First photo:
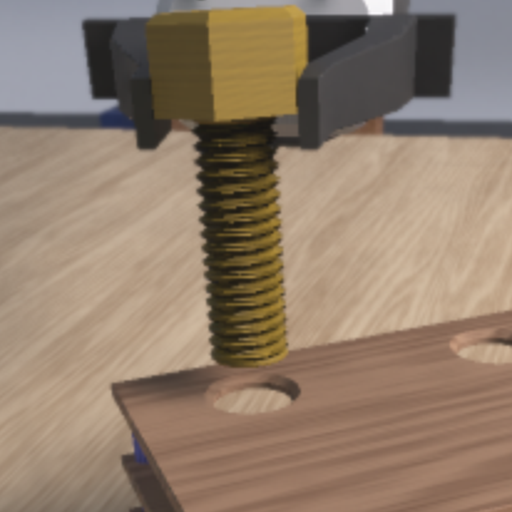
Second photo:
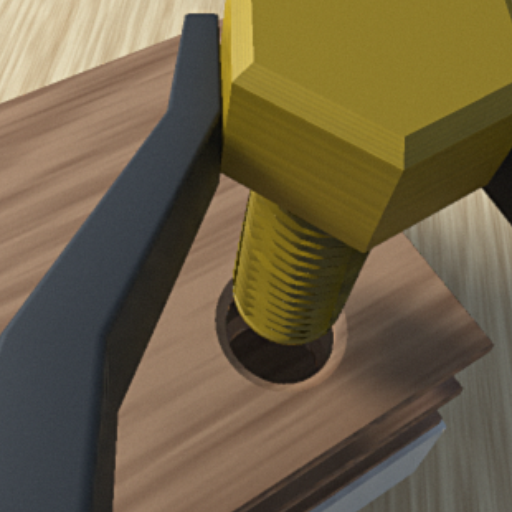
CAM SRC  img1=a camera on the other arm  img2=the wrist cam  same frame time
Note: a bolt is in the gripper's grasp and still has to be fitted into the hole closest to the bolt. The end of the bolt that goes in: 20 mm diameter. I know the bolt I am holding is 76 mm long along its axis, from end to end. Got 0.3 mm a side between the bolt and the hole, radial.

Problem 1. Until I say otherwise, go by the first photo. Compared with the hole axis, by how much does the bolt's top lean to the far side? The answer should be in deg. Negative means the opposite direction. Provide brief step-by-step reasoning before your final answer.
If it were straight, the bolt would be seen about 67° from end-on
It's seen about 71° from end-on
Its top leans 71 - 67 = 4° to the far side, so its tip points to the near side
So: 4

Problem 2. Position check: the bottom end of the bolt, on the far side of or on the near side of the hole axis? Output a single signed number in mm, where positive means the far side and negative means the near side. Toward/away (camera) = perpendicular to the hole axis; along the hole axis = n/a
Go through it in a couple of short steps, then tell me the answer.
The first photo: tip at [249, 355], hole at [252, 392]
The second photo: tip at [286, 289], hole at [280, 322]
Let g be the gap along the axis, d the offset away from the first photo's camera, and s the offset to the right in the first photo
s ≈ -0.3 mm
In the first photo it looks 9.0 mm out along the axis: 0.91 g + 0.42 d = 9.0
In the second photo it looks 5.5 mm out along the axis: 0.41 g - 0.8 d - 0.43 s = 5.5
Solving: g = 10.5 mm, d = -1.3 mm
So: -1.3

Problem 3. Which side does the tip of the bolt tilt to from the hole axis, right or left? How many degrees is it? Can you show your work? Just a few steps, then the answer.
Tip at [249, 355]
50 mm back along its center line: [235, 141]
If it were straight, that would be at [237, 144]
The difference has a component of 1.6 px left
At about 4.48 px/mm, that's 1.6 / 4.48 = 0.4 mm
Its top leans asin(0.4 / 50) = 0° that way
So: 0 degrees
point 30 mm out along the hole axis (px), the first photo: [246, 277]
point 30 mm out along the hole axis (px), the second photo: [299, 241]
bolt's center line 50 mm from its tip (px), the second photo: [336, 140]
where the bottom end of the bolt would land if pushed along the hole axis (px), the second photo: [280, 315]
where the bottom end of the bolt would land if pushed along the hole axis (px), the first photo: [251, 394]

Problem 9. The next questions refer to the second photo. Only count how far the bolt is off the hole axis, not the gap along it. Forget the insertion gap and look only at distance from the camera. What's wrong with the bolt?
Too far from the camera.

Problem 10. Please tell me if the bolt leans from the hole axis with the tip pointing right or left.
left
